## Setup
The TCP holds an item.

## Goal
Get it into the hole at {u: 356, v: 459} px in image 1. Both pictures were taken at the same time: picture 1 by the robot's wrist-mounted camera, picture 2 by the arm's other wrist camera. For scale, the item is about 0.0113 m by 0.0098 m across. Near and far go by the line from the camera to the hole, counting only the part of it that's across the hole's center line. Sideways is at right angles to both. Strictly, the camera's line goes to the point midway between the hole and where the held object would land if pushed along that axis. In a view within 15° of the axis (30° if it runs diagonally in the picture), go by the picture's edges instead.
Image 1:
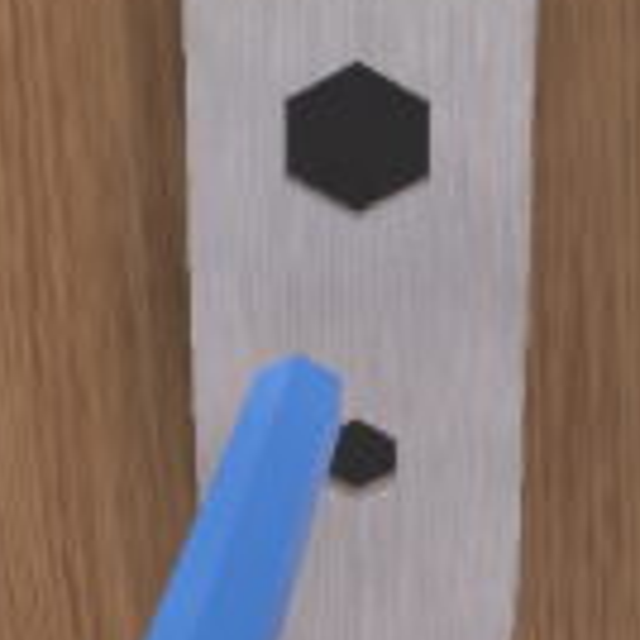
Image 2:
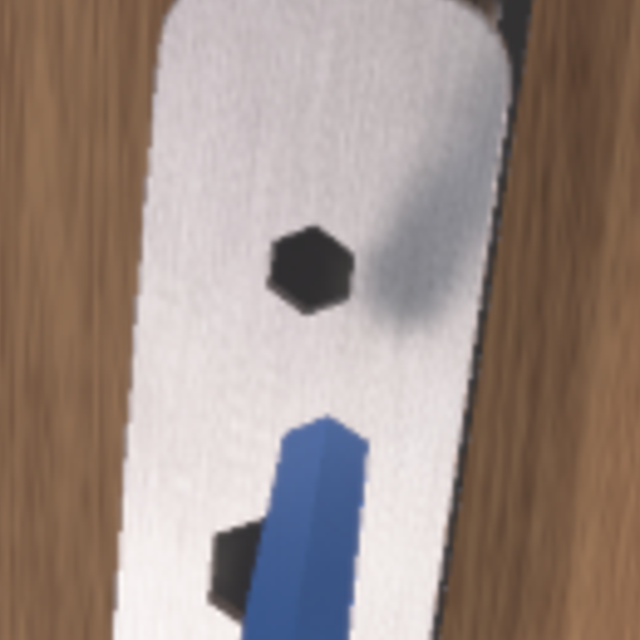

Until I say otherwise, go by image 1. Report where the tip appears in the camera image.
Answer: (299, 397)
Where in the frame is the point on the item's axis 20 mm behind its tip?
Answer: (270, 479)
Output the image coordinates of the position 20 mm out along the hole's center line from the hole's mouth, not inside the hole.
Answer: (350, 536)
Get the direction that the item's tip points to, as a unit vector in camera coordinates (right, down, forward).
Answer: [0.08, -0.18, 0.98]
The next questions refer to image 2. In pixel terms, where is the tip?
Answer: (324, 459)
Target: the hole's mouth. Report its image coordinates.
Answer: (310, 270)
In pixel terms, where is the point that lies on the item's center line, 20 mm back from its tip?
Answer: (312, 539)
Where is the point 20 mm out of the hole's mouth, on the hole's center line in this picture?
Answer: (281, 329)
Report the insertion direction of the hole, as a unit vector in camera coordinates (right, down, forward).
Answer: [0.08, -0.26, 0.96]
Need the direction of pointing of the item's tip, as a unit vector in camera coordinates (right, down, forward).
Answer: [-0.01, -0.25, 0.97]
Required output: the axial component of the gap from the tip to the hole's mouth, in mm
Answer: 16
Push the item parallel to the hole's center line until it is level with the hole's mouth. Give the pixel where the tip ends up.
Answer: (344, 403)
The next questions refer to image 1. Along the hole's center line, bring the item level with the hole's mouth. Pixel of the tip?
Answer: (308, 341)
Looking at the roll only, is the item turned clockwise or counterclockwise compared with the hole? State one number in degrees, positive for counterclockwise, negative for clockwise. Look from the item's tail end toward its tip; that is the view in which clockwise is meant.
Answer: 2
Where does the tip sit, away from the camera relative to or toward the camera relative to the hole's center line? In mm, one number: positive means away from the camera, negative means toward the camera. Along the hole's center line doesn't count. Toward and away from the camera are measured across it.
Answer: -16
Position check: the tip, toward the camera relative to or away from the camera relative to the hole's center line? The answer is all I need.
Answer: Toward
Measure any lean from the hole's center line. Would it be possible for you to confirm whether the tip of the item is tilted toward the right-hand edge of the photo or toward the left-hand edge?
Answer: It is tilted toward the right-hand edge.
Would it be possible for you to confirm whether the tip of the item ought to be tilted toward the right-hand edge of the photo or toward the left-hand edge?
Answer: It ought to be tilted toward the left-hand edge.
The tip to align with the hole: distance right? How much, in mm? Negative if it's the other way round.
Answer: 8
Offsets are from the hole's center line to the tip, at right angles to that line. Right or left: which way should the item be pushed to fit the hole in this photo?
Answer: It should be pushed to the right.
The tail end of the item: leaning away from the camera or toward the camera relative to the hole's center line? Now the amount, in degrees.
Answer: 1 deg away
